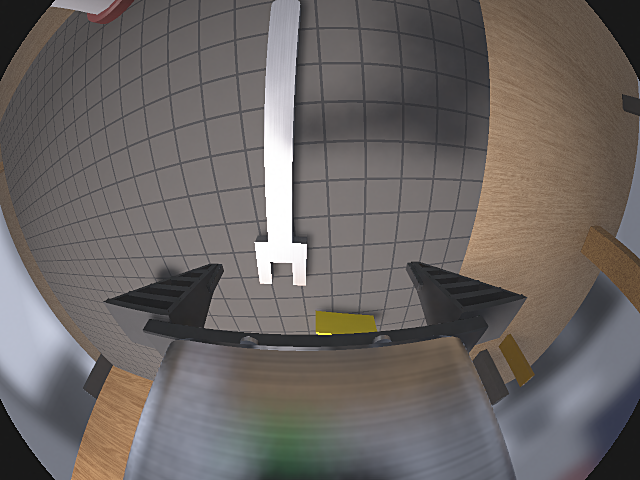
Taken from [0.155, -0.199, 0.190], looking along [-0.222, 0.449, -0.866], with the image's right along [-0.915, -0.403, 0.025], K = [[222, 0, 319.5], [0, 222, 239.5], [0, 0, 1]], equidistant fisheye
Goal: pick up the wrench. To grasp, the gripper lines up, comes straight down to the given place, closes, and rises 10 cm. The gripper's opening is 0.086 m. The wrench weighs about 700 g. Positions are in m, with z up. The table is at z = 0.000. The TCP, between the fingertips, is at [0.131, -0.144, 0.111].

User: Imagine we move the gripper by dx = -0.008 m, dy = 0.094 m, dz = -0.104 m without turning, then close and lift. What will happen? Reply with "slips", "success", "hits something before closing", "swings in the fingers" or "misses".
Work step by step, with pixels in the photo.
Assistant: Open fingertips: [247, 275] and [327, 276]
Their height above the table: 0.007 m
Way in: clear.
The fingers overlap it by 0.006 m from their tips.
Width at the pads: 0.048 m
Once gripped, the pads press on it head-on.
Weight: about 700 g
Center of mass: [279, 166], 0.115 m horizontally from the middle of where it's gripped
That's more twist than the pads can resist.
Answer: swings in the fingers
